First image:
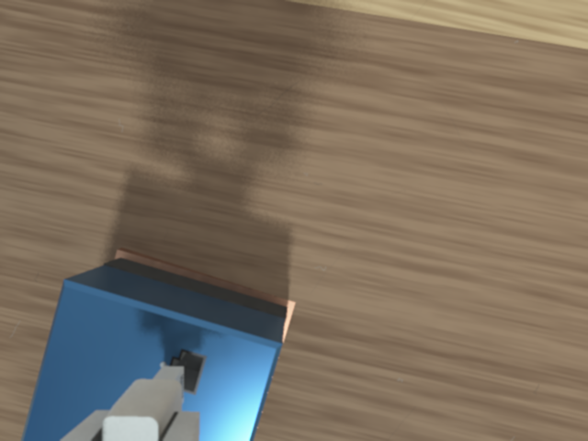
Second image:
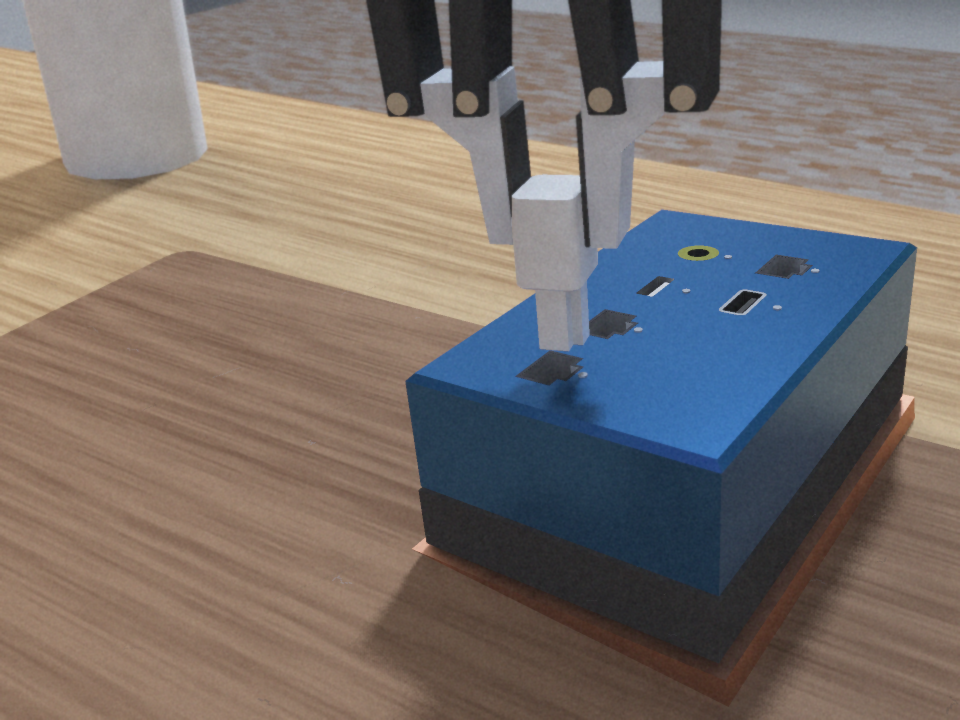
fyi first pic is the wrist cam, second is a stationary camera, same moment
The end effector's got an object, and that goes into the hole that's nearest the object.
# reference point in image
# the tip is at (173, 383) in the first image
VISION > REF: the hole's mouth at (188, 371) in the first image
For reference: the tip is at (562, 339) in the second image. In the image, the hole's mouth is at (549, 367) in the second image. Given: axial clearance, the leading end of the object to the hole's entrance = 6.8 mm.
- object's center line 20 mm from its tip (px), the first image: (151, 416)
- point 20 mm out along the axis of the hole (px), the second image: (543, 284)
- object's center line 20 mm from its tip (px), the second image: (556, 253)
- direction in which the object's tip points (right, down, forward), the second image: [0.09, 0.88, 0.46]
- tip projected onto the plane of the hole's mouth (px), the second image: (563, 366)
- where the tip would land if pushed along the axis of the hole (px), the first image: (179, 374)
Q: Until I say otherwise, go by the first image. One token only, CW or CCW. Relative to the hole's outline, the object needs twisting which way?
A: CW
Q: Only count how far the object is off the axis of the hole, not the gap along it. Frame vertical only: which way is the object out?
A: Toward the bottom
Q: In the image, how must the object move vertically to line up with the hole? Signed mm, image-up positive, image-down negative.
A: +1.0 mm
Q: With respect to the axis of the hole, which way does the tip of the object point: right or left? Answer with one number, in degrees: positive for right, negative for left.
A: 0
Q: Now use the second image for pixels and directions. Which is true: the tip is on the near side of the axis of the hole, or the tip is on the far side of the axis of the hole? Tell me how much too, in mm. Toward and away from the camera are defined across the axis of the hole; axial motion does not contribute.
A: 0.0 mm
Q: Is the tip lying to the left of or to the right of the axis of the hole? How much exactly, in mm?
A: right, 3.2 mm
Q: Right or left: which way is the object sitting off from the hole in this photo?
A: right
